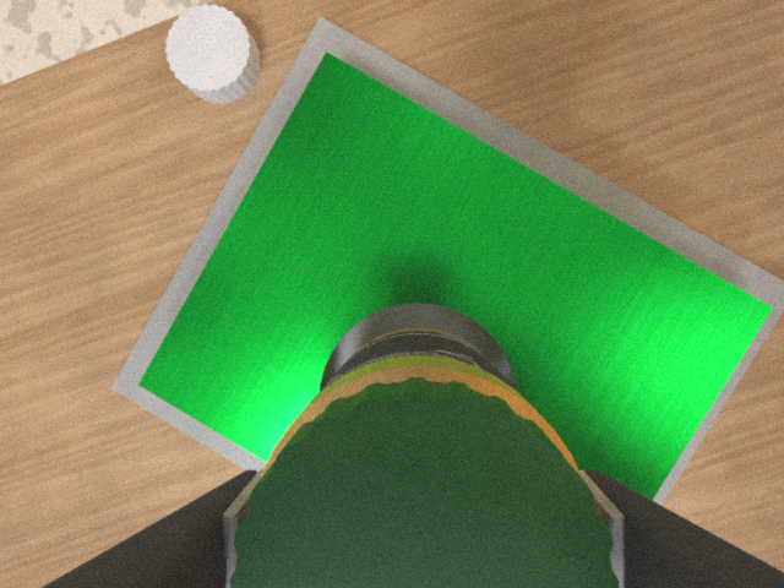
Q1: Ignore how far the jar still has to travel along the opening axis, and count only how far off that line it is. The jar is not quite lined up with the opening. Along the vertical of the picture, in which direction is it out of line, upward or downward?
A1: Downward
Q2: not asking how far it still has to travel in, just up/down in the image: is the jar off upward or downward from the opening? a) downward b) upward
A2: a
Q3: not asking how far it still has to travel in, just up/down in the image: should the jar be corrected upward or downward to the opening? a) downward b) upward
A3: b
